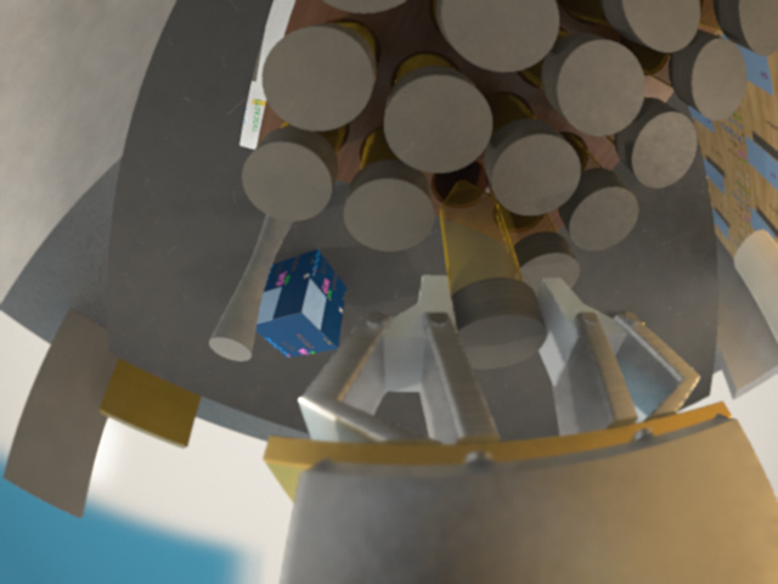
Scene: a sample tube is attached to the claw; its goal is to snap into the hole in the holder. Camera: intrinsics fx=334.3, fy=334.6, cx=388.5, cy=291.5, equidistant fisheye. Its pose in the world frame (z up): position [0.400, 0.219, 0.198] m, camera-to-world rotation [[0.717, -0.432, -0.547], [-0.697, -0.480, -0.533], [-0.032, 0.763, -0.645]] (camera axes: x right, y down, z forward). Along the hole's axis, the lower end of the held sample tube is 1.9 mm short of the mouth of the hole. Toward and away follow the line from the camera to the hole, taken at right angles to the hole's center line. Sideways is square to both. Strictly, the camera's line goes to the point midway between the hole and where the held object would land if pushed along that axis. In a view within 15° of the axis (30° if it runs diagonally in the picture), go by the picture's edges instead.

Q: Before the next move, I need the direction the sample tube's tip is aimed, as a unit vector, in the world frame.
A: [0.00, 0.00, -1.00]

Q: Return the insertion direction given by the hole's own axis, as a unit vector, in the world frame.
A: [0.00, 0.00, -1.00]

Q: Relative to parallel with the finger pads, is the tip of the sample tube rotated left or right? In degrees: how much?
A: 0 deg

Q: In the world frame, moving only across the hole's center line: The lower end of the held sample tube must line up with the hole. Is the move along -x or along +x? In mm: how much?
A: +x, 0.1 mm

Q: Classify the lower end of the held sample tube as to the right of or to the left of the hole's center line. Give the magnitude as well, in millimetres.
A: left, 0.1 mm

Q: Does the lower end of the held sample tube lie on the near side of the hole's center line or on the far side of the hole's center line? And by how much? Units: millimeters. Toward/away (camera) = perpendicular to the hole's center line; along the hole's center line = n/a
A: 0.0 mm
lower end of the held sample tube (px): (462, 185)
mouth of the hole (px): (461, 183)
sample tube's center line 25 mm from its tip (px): (470, 215)
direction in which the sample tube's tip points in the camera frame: [0.03, -0.76, 0.64]
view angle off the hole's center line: 32 deg
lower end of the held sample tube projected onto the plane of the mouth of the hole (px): (461, 183)
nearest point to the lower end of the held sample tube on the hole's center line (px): (462, 185)
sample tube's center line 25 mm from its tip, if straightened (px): (469, 215)
